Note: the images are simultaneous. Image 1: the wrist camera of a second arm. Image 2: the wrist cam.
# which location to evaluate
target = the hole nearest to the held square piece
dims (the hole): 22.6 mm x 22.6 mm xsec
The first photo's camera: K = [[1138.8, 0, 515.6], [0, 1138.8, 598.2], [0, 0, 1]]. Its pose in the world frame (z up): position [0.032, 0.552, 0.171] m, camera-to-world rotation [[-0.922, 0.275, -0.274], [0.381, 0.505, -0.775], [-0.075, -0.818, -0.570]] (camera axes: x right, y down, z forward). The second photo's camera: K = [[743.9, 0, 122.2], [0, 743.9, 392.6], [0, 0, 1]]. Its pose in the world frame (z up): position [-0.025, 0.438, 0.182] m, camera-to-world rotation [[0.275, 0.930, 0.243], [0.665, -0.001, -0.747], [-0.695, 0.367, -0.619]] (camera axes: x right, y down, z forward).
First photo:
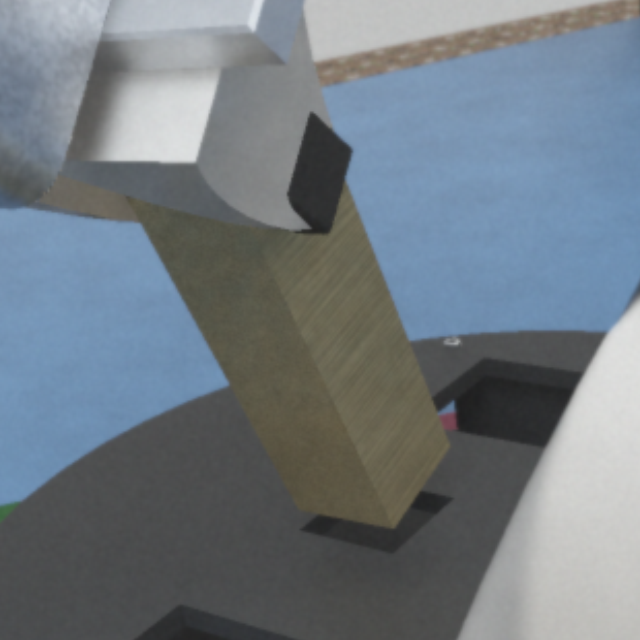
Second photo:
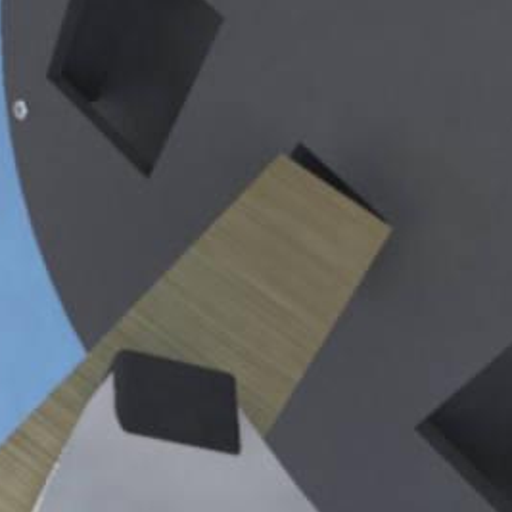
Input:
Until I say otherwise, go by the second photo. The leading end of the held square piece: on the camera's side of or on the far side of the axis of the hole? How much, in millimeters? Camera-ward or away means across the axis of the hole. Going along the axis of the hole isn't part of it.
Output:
camera's side, 5 mm
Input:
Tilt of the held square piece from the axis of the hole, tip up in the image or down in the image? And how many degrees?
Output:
up, 16°
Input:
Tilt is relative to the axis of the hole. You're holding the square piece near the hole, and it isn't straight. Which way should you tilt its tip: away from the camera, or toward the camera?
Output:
toward
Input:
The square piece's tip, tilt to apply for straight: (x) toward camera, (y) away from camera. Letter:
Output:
x
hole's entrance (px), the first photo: [377, 513]
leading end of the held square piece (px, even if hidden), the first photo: [376, 480]
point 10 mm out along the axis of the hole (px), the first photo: [370, 469]
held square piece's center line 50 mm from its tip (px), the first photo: [270, 256]
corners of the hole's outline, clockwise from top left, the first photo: [298, 530], [364, 478], [454, 497], [392, 553]
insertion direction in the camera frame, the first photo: [0.07, 0.82, 0.57]
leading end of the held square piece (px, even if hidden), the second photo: [304, 236]
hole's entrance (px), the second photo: [309, 226]
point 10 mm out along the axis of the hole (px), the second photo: [280, 239]
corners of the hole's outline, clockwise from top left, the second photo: [299, 140], [388, 221], [319, 306], [242, 231]
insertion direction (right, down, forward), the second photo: [0.69, -0.37, 0.62]
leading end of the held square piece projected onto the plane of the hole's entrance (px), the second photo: [333, 223]
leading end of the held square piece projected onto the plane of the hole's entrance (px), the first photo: [383, 526]
